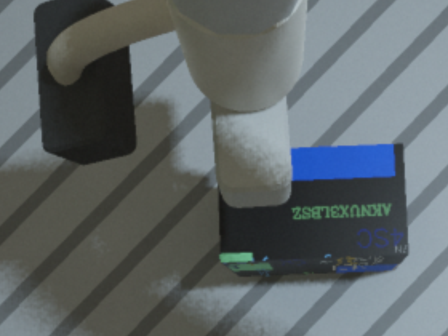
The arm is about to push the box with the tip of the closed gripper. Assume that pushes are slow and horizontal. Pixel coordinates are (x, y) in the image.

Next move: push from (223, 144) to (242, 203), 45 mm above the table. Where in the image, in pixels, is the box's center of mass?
(314, 216)

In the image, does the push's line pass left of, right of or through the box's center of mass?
Left of it

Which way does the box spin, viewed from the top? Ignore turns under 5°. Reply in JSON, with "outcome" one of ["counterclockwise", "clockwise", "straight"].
{"outcome": "counterclockwise"}
